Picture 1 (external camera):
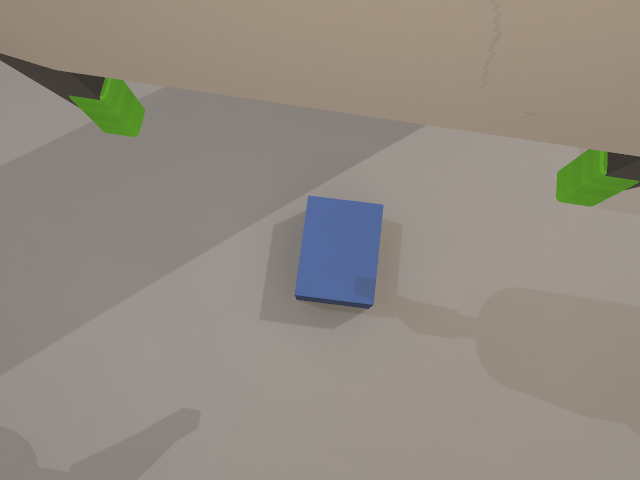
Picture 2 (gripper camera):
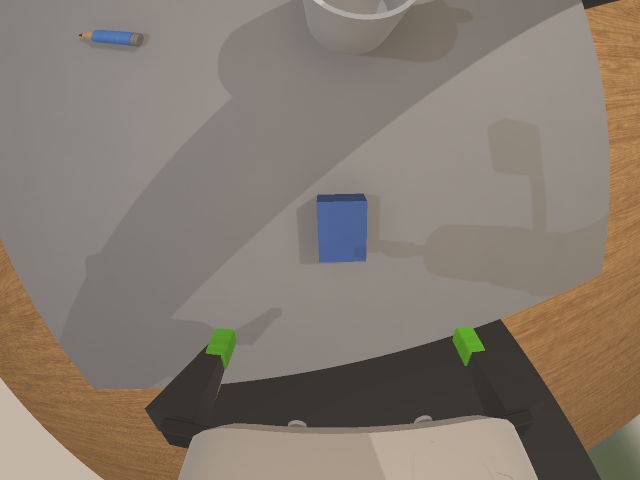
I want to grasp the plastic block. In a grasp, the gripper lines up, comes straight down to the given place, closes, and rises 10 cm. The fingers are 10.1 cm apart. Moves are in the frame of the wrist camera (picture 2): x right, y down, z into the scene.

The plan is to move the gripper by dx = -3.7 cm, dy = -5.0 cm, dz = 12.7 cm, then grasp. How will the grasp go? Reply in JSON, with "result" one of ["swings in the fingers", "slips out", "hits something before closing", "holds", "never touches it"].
{"result": "hits something before closing"}

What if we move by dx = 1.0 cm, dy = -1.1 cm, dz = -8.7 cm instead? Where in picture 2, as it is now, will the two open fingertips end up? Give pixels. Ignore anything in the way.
(164, 421) and (620, 379)

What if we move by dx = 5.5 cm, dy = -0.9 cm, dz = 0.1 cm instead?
(358, 318) and (541, 306)
